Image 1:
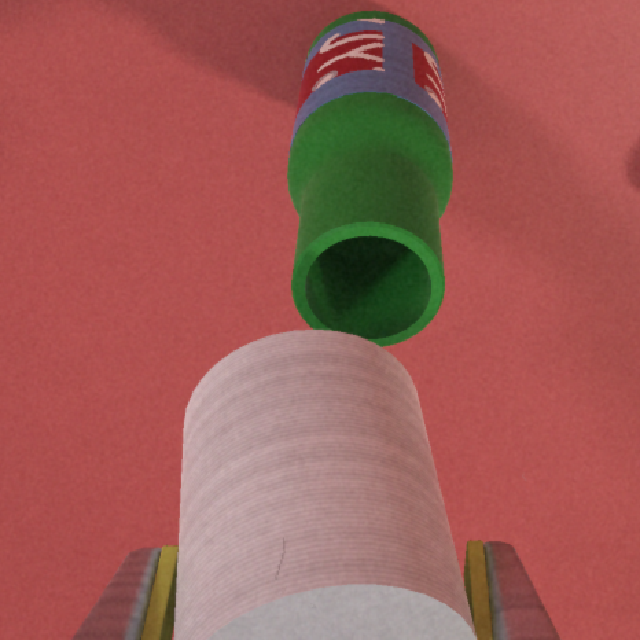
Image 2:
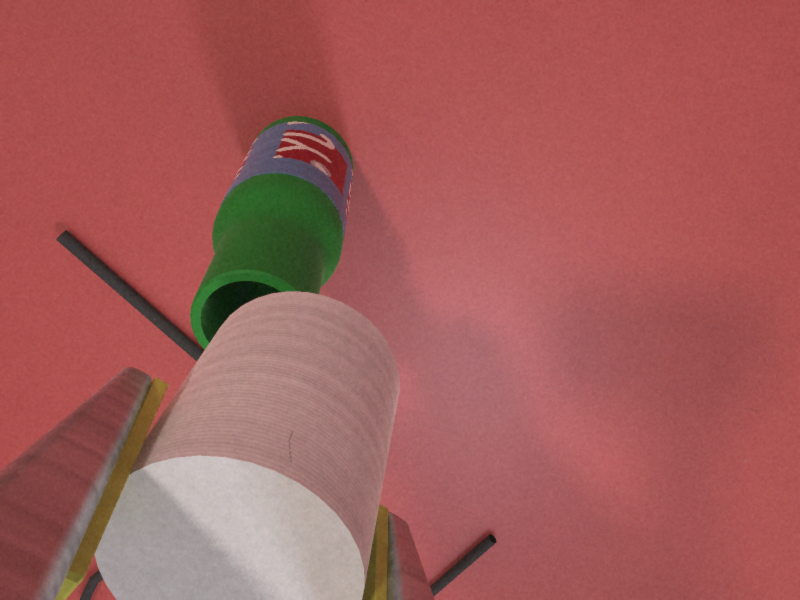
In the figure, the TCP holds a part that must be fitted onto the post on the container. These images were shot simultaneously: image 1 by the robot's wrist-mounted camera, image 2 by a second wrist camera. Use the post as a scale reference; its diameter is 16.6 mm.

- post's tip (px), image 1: (368, 289)
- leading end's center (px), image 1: (304, 420)
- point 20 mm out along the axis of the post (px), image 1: (366, 413)
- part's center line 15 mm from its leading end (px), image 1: (316, 537)
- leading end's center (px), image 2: (304, 377)
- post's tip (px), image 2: (251, 324)
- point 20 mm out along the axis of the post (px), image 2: (220, 421)
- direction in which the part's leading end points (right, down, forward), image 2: [0.10, -0.43, 0.90]
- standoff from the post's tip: 13.6 mm
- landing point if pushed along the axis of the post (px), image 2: (315, 316)
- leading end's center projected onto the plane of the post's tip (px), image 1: (312, 336)
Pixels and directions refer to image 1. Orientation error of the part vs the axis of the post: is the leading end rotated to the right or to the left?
left
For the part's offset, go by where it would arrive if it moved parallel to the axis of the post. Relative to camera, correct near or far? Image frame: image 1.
Near
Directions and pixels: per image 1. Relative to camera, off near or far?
Far
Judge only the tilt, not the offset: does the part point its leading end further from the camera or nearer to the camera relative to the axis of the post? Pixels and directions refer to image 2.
further
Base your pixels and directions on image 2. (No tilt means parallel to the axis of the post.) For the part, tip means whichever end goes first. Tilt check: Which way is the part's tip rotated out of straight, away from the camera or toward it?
The tip is rotated 3° away from the camera.
